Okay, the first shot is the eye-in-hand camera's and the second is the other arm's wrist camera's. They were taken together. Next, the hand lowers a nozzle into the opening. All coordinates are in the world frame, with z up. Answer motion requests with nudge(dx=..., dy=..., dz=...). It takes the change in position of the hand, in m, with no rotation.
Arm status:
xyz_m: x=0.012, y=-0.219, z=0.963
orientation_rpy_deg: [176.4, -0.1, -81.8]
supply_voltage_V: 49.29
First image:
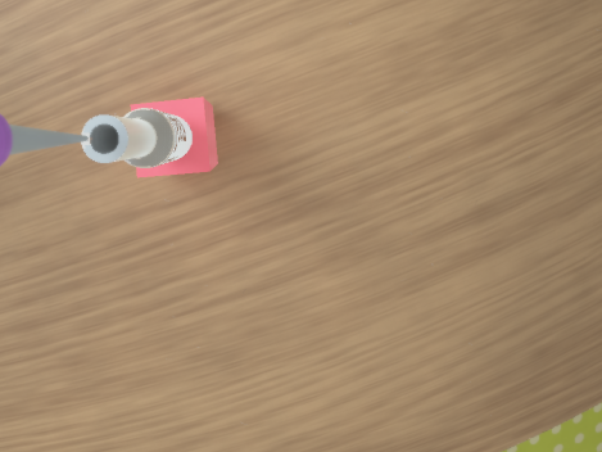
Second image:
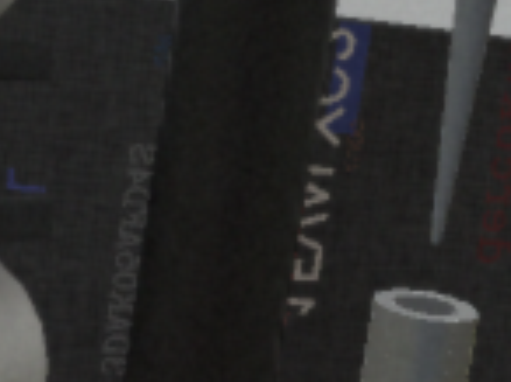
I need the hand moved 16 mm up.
nudge(dx=0.000, dy=0.000, dz=0.016)
